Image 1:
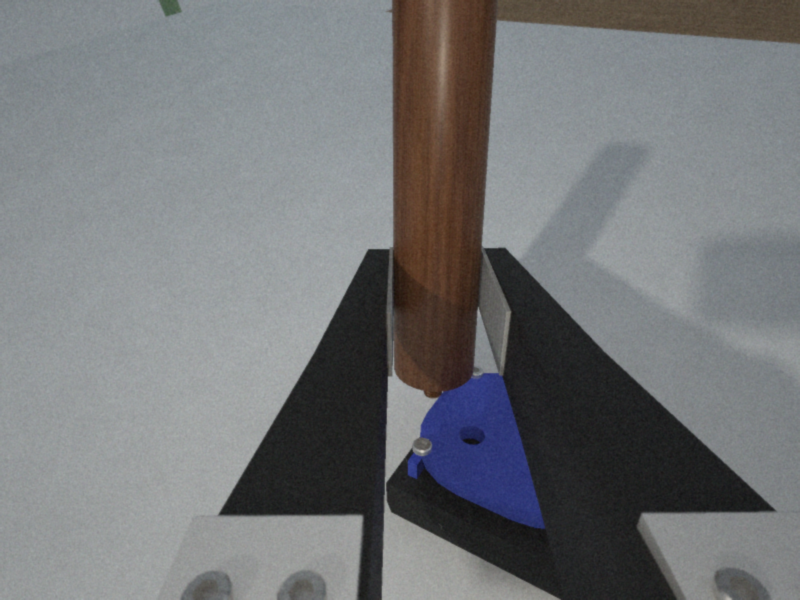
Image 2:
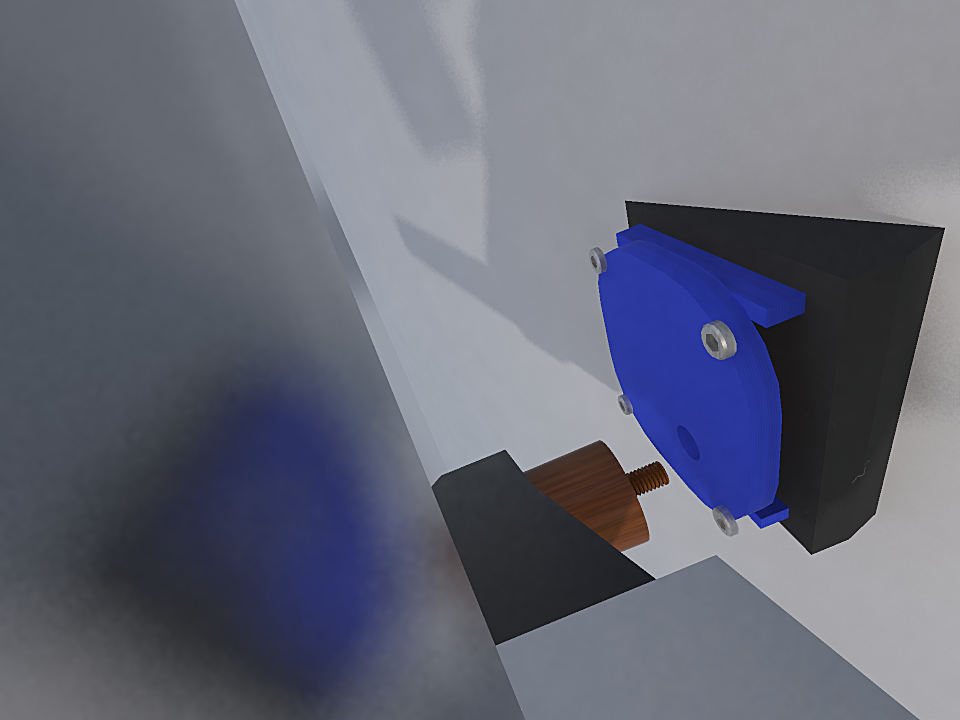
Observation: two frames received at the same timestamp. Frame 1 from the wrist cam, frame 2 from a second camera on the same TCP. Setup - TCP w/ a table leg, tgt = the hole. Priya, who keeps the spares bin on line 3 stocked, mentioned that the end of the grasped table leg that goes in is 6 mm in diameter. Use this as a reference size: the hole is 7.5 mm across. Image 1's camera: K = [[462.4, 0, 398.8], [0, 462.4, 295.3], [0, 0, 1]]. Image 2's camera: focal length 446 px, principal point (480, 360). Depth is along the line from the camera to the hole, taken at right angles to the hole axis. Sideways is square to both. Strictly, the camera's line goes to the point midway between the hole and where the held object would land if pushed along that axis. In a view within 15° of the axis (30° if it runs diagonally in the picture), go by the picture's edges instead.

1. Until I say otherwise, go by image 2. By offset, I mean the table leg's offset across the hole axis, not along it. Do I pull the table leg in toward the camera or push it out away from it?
Pull it in toward the camera, 19 mm.
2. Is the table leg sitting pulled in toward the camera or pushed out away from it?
Pushed out away from the camera, 19 mm.
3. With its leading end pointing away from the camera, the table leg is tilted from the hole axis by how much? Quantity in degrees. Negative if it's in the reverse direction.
0
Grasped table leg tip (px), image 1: (432, 393)
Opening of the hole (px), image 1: (471, 435)
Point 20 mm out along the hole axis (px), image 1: (476, 380)
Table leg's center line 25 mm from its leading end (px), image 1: (434, 326)
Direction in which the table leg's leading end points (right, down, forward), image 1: [0.01, 0.88, 0.47]
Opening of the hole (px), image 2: (688, 442)
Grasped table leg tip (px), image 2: (662, 472)
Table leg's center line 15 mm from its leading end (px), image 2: (604, 495)
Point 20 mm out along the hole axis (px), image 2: (595, 480)
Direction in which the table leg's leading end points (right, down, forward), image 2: [0.93, -0.37, 0.02]
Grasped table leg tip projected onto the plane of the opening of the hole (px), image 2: (669, 469)
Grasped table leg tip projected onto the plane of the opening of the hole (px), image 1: (432, 397)
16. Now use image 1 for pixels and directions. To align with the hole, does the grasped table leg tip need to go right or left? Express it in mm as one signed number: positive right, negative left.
13
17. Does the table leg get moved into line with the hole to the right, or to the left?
right
